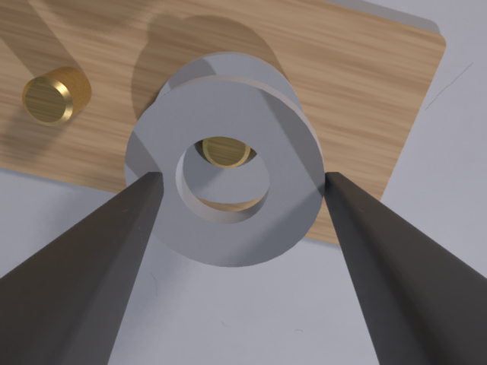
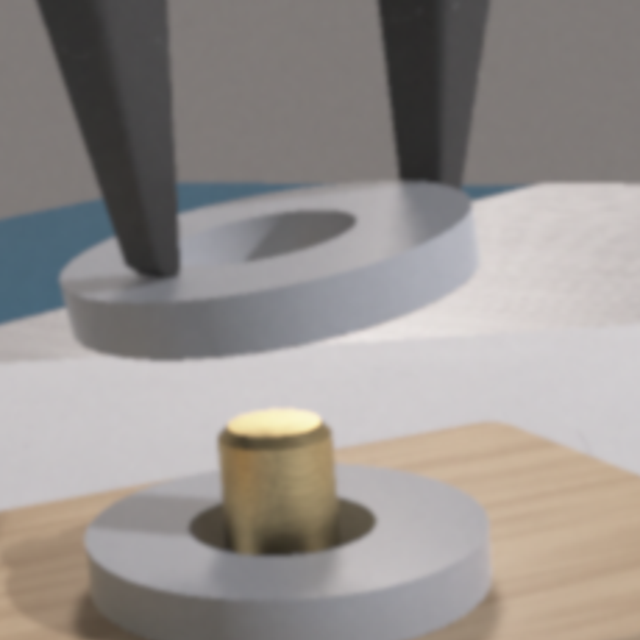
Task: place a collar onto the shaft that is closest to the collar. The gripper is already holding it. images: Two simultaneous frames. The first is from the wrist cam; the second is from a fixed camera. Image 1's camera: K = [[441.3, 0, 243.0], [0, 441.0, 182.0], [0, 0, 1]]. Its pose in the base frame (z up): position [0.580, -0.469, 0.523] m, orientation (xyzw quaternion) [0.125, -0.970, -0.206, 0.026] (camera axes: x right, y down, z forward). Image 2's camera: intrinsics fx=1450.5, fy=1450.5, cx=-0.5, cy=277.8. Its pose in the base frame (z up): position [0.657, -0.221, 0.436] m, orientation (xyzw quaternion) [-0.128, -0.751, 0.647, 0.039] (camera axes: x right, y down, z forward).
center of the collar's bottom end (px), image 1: (226, 171)
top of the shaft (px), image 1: (226, 147)
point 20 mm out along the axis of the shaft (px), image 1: (224, 169)
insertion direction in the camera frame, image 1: [0.00, -0.41, 0.91]
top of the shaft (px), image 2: (273, 422)
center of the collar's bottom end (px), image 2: (270, 290)
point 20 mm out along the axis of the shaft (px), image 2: (262, 291)
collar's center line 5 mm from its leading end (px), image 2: (263, 258)
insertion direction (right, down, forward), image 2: [0.11, 0.98, 0.16]
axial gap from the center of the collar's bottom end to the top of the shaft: 20 mm
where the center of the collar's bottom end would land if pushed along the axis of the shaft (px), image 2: (280, 422)
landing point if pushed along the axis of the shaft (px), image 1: (228, 149)
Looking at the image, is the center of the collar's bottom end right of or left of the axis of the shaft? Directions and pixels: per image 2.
right
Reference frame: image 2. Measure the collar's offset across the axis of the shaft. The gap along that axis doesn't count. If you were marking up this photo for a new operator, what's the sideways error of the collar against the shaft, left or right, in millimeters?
Right, 1 mm
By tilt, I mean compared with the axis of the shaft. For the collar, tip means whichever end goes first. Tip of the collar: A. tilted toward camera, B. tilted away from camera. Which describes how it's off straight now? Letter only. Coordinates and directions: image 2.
B
